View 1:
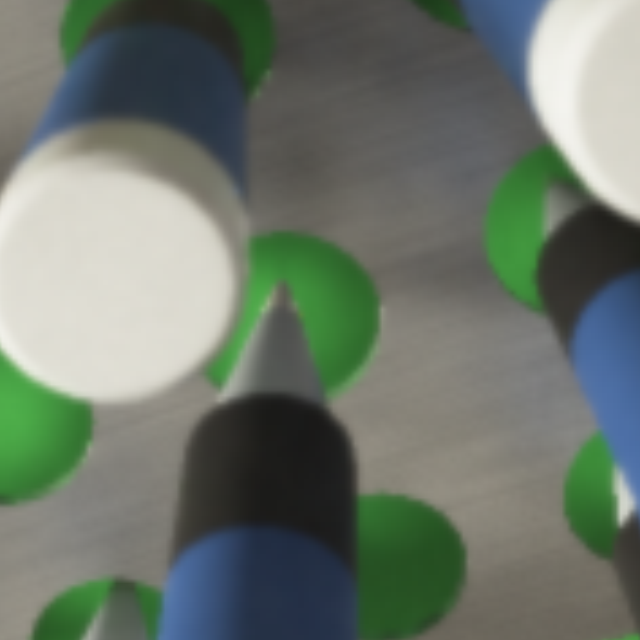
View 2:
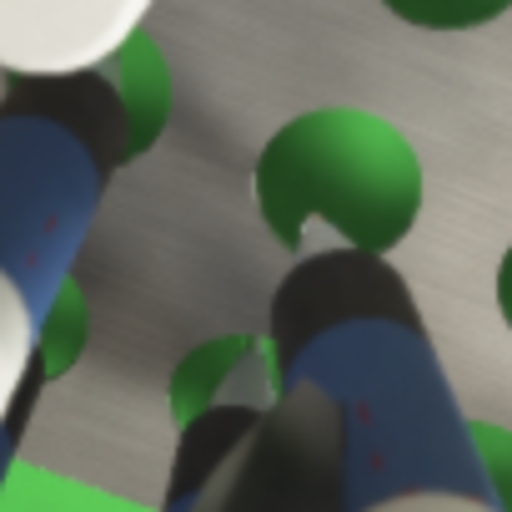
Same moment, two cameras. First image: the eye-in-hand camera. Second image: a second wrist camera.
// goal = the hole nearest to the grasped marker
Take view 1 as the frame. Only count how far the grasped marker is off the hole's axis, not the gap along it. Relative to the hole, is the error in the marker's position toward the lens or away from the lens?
Toward the lens
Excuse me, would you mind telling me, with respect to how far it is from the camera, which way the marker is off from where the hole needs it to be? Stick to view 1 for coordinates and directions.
Too near the camera
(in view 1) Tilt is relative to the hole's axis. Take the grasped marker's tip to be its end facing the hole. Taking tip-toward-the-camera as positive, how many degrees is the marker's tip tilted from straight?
8 degrees
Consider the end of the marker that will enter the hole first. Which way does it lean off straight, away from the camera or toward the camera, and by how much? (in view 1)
Toward the camera, 8°
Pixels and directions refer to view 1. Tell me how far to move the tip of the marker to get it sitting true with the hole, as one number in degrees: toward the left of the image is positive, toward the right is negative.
4°
